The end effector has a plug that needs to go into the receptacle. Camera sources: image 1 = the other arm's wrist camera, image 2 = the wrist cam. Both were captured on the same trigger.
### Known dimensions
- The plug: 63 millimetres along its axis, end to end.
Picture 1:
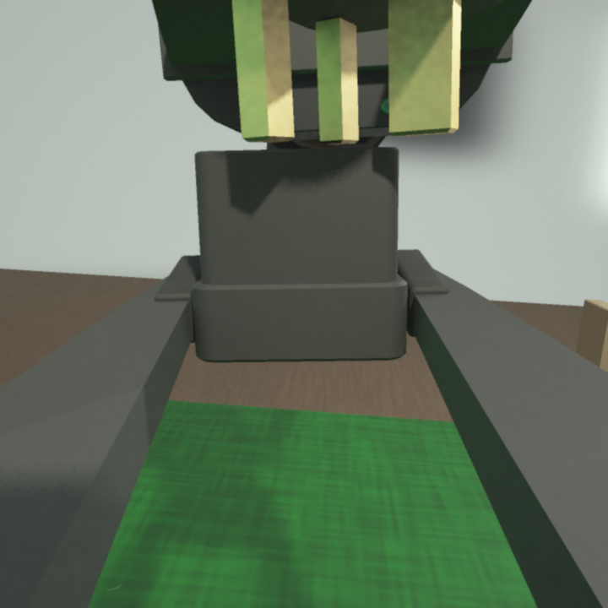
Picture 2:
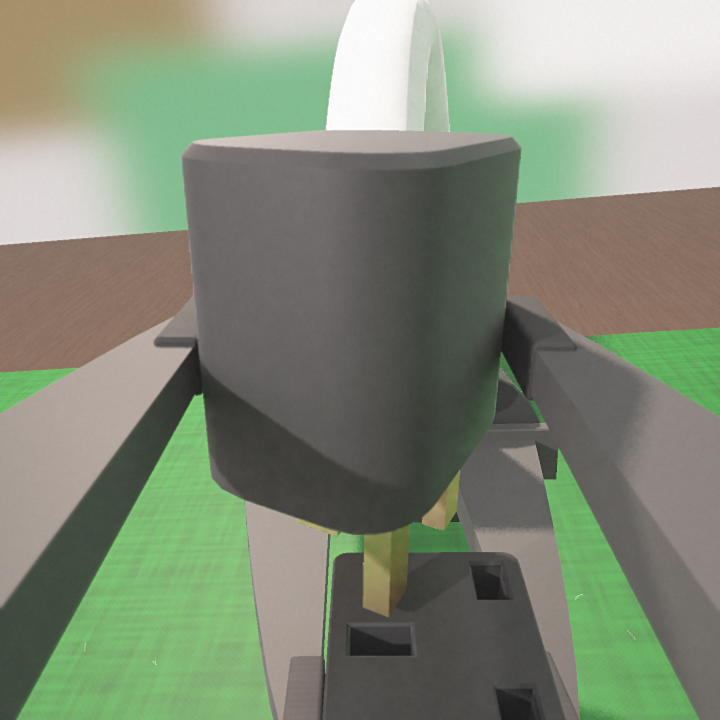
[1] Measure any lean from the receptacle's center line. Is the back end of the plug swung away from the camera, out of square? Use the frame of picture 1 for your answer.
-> No
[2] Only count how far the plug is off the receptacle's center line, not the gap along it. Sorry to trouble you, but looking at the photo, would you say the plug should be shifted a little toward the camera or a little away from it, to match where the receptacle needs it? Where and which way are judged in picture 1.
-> away
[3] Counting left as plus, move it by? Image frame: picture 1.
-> 10.8 mm
